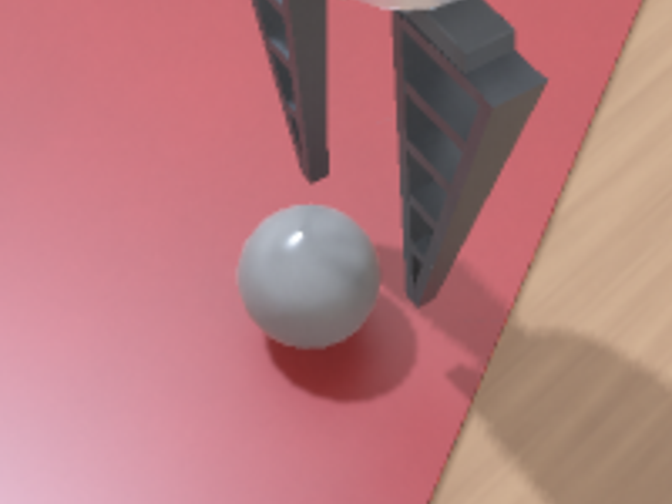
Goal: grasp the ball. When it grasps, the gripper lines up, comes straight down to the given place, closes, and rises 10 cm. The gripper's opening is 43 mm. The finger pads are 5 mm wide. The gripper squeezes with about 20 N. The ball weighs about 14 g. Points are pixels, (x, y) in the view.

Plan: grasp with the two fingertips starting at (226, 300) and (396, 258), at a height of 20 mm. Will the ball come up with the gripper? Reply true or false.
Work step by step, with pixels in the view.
Way in: clear.
The fingers overlap it by 15 mm from their tips.
Width at the pads: 34 mm
Once gripped, the pads press on it about 10° from head-on.
Weight: about 14 g
Center of mass: (309, 276), 3 mm horizontally from the middle of where it's gripped
The pads can hold that.
Answer: true
